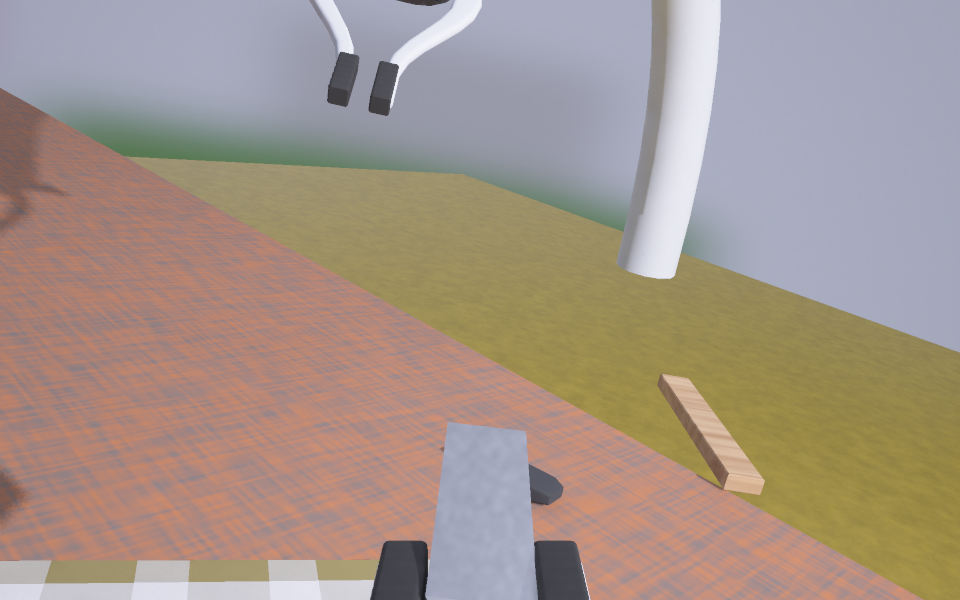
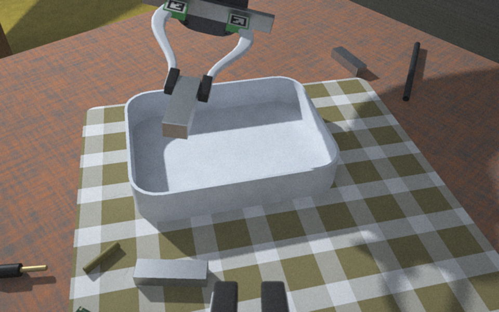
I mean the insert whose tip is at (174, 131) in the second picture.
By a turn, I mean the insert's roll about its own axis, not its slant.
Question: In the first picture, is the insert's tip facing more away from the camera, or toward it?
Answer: away

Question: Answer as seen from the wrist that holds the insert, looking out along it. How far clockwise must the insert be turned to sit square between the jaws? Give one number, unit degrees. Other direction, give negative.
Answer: -7

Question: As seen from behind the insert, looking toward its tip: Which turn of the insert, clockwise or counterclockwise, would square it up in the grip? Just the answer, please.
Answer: counterclockwise
